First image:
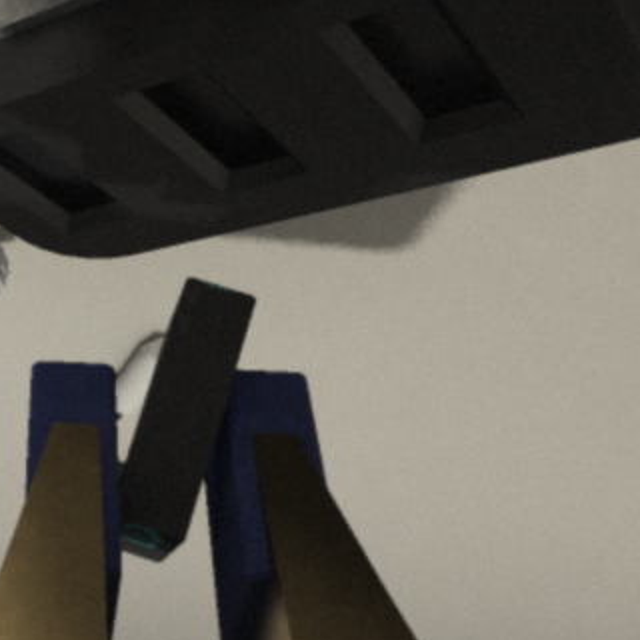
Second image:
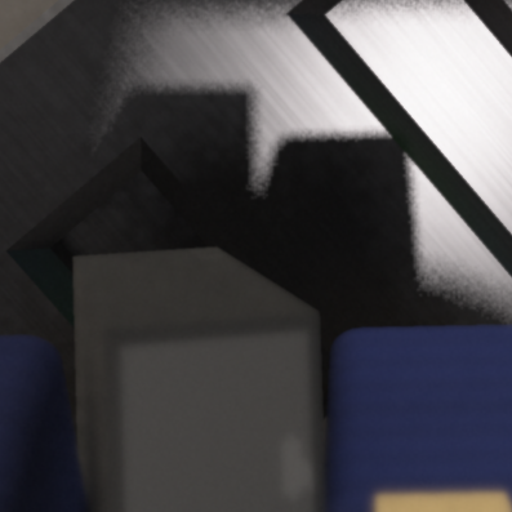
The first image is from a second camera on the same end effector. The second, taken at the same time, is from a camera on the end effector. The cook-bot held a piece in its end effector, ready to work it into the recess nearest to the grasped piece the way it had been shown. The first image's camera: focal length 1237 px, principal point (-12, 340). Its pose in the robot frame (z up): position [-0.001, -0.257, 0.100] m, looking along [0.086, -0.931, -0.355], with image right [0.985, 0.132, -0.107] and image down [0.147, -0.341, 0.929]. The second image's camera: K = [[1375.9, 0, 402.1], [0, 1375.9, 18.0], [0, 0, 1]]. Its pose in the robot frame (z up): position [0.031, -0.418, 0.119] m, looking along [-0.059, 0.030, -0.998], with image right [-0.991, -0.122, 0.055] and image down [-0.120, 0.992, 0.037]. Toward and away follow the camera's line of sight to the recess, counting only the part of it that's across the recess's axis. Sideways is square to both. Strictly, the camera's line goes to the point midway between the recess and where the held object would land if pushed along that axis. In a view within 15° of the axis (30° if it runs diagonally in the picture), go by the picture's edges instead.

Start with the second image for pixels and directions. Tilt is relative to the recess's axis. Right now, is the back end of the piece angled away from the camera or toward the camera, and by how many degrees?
Toward the camera, 10 degrees
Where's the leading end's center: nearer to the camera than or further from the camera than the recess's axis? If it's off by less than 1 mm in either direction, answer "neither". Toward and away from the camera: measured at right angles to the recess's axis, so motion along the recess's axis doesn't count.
neither
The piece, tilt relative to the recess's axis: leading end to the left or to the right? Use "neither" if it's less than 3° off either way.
left
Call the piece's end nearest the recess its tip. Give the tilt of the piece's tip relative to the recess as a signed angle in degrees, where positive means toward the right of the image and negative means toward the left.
-10°
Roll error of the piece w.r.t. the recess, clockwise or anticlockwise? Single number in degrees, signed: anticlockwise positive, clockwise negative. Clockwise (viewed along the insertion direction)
-39
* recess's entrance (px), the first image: (215, 137)
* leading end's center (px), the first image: (208, 313)
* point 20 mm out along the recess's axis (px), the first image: (208, 281)
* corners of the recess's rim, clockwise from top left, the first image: (134, 102), (198, 82), (290, 169), (229, 184)
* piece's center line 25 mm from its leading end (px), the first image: (148, 511)
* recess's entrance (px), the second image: (195, 332)
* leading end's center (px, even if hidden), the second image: (150, 451)
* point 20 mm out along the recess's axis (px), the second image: (163, 421)
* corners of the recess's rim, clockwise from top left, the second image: (44, 253), (137, 174), (343, 411), (252, 489)
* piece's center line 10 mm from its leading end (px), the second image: (169, 497)
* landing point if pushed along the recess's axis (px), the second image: (192, 336)
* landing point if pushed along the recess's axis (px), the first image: (217, 136)
